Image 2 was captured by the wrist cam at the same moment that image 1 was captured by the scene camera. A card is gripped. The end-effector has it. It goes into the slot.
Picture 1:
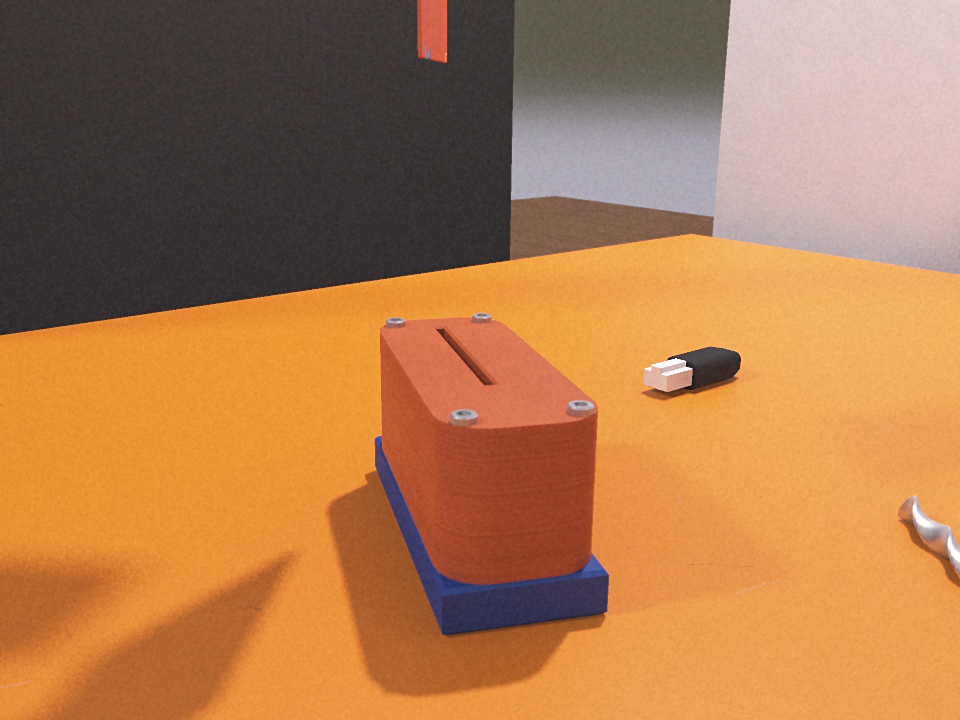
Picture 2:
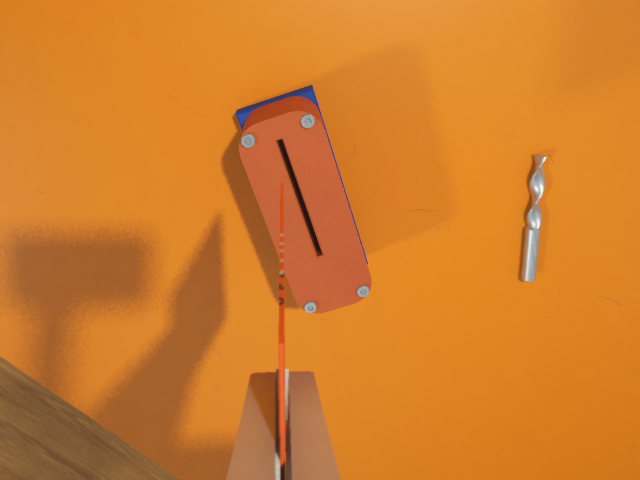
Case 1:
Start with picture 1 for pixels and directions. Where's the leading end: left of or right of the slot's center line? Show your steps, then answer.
Leading end at [434, 60], slot at [462, 352]
Gap along the axis ≈ 72.4 mm
Pushed straight in, it lands at [435, 347]
Its miss has a component of 27.5 px left
Scale that way ≈ 3.82 px/mm
Offset = 27.5 / 3.82 = 7.2 mm
Final answer: Left

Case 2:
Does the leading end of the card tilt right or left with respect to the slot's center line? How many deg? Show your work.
Leading end at [434, 60]
10 mm back along its center line: [433, 16]
If it were straight, that would be at [433, 16]
The difference has a component of 0.0 px left
At about 4.17 px/mm, that's 0.0 / 4.17 = 0.0 mm
Its tail end leans asin(0.0 / 10) = 0° that way
Final answer: 0 deg

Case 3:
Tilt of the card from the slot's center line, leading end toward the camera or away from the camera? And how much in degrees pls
0 deg

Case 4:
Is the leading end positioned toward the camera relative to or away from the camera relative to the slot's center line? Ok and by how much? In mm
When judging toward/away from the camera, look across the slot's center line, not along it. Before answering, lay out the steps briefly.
Picture 1: leading end at [434, 60], slot at [462, 352]
Picture 2: leading end at [282, 265], slot at [300, 200]
Let g be the gap along the axis, d the offset away from picture 1's camera, and s the offset to the right in picture 1
s ≈ -7.2 mm
In picture 1 it looks 71.0 mm out along the axis: 0.96 g + 0.27 d = 71.0
In picture 2 it looks 19.5 mm out along the axis: 0.33 g - 0.94 d - 0.02 s = 19.5
Solving: g = 72.6 mm, d = 4.9 mm
Final answer: Away, 4.9 mm

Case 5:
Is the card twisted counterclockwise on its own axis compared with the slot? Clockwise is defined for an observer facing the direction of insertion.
No
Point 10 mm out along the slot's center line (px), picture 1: [462, 315]
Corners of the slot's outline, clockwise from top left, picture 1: [435, 326], [444, 326], [496, 383], [485, 384]
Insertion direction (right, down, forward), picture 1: [-0.01, 0.96, 0.28]
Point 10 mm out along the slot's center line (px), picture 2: [301, 209]
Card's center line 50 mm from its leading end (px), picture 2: [282, 356]
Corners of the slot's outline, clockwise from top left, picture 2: [276, 141], [282, 139], [322, 255], [317, 257]
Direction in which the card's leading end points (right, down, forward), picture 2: [-0.06, -0.41, 0.91]
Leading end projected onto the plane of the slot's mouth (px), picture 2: [282, 191]

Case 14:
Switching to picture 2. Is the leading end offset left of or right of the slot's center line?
Left

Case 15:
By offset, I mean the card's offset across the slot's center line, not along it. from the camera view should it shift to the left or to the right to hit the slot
to the right
